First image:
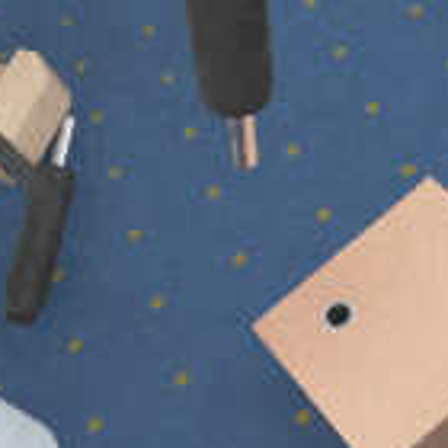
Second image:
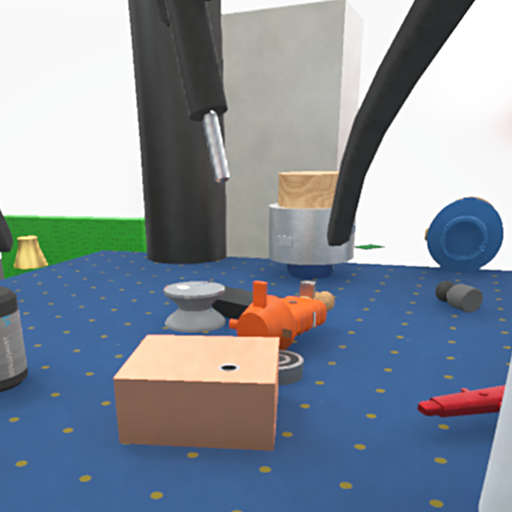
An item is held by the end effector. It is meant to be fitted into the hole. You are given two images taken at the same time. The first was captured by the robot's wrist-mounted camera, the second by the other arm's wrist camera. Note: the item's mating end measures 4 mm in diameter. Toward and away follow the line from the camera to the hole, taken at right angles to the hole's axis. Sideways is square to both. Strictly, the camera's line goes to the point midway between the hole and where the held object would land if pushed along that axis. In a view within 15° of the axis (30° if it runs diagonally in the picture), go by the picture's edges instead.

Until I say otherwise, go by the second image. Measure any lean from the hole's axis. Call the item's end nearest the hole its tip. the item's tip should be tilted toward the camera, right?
no

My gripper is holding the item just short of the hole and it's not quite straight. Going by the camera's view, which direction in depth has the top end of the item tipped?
Away from the camera

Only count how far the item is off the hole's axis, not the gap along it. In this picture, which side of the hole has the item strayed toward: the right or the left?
It has strayed toward the left.

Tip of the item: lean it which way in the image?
Left

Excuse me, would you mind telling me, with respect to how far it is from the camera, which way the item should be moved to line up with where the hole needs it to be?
Nearer the camera

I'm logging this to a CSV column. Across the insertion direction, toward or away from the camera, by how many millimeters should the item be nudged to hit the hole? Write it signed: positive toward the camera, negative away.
1.9
